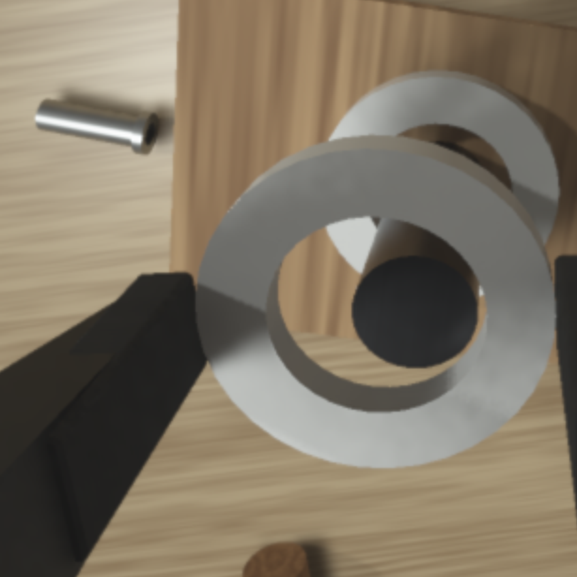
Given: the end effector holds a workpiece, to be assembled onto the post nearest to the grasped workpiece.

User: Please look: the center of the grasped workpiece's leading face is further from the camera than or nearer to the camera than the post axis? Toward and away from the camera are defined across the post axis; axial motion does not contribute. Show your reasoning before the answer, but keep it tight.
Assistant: Leading end at (383, 296), post at (415, 313)
Gap along the axis ≈ 1.9 mm
Pushed straight on, it lands at (385, 290)
Its miss has a component of 16.1 px nearer to the camera
Scale that way ≈ 5.85 px/mm
Offset = 16.1 / 5.85 = 2.8 mm
Final answer: Nearer
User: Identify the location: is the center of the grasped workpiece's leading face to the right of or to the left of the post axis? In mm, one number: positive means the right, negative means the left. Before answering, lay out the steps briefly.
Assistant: Leading end at (383, 296), post at (415, 313)
Gap along the axis ≈ 1.9 mm
Pushed straight on, it lands at (385, 290)
Its miss has a component of 34.4 px to the left
Scale that way ≈ 6.57 px/mm
Offset = 34.4 / 6.57 = 5.2 mm
Final answer: -5.2
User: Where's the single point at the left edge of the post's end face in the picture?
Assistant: (352, 299)
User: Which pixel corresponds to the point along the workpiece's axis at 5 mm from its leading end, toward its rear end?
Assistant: (378, 313)
